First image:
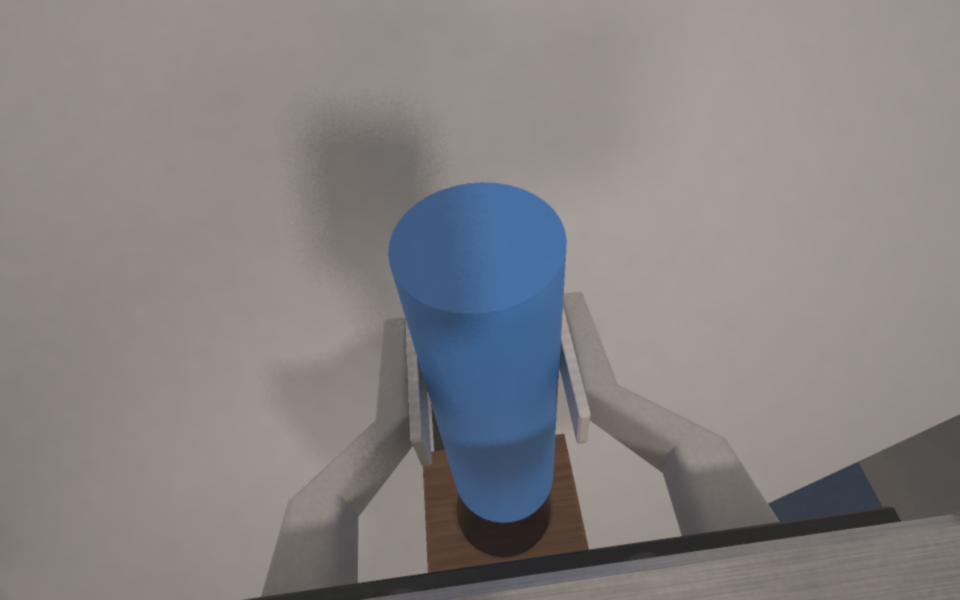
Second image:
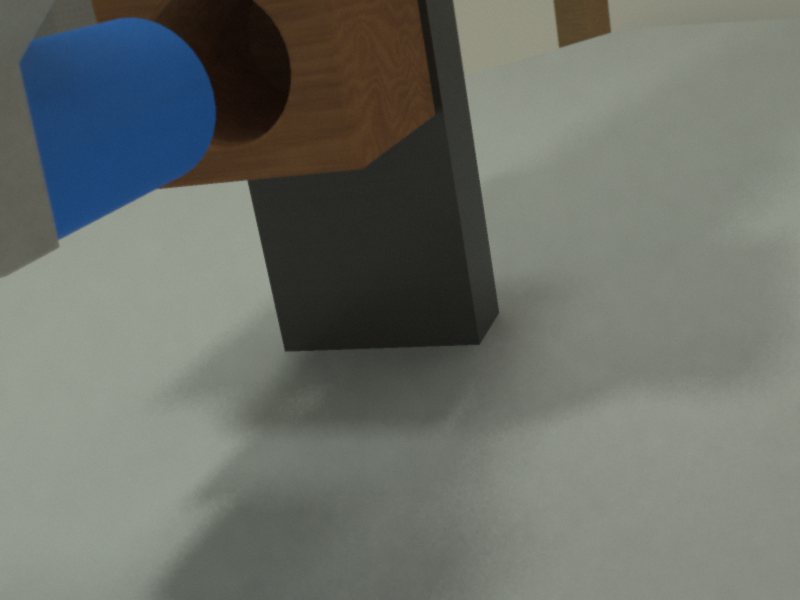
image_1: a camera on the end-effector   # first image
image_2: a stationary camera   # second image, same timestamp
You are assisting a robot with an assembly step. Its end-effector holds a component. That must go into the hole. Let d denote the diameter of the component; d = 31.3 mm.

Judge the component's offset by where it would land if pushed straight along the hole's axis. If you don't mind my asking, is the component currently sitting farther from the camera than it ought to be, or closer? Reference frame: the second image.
farther
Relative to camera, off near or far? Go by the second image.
Far
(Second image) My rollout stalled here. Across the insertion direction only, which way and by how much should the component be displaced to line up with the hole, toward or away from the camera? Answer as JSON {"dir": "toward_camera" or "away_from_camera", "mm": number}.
{"dir": "toward_camera", "mm": 2.0}
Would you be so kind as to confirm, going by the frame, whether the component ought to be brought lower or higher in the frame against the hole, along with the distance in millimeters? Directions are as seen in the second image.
Higher, 0.9 mm
